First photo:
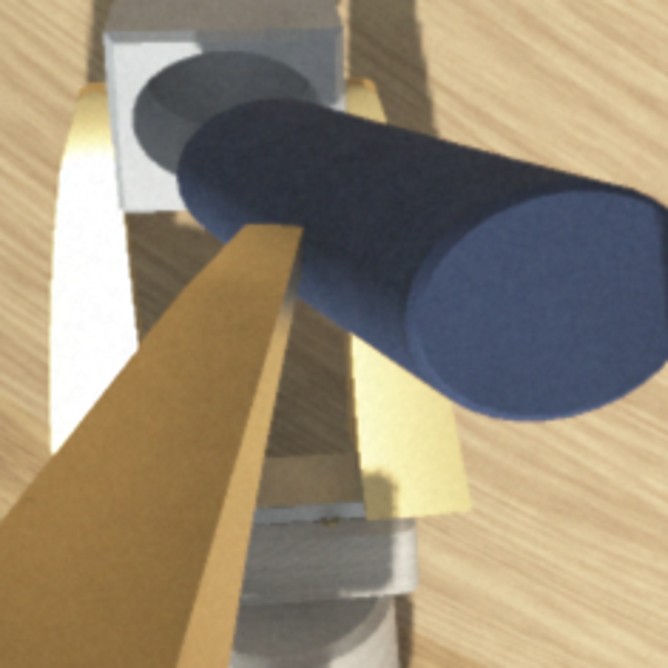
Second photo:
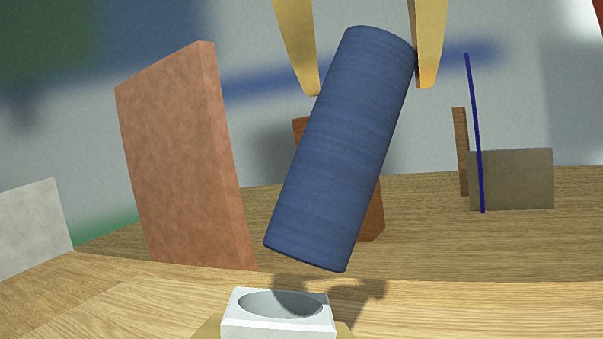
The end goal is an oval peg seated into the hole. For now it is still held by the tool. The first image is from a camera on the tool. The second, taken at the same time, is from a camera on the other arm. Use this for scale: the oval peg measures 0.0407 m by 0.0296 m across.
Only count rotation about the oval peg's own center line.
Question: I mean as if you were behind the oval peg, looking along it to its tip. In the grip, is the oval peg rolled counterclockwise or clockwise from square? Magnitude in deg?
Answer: 6° counterclockwise
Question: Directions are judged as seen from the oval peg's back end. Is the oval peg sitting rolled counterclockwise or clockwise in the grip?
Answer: counterclockwise
